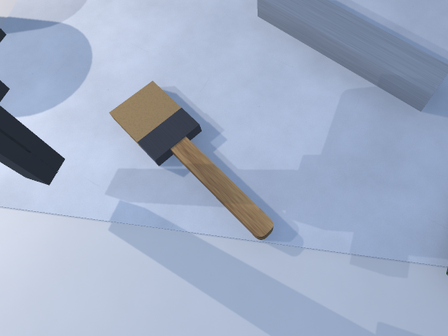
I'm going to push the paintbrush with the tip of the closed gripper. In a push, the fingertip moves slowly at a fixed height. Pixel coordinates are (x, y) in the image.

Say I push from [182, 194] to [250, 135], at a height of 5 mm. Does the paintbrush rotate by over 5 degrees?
Yes
